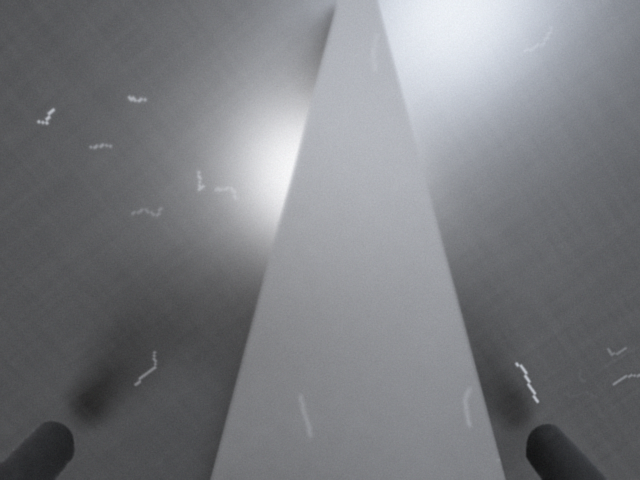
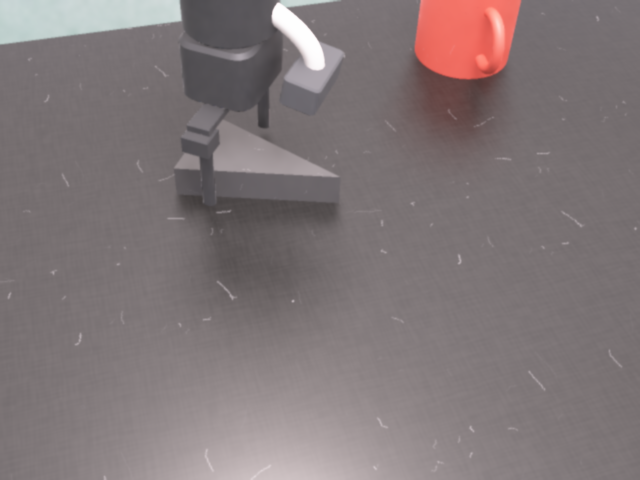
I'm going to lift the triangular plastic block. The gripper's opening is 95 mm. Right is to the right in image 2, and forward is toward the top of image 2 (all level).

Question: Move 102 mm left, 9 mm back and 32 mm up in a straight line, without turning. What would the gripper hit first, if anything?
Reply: Nothing
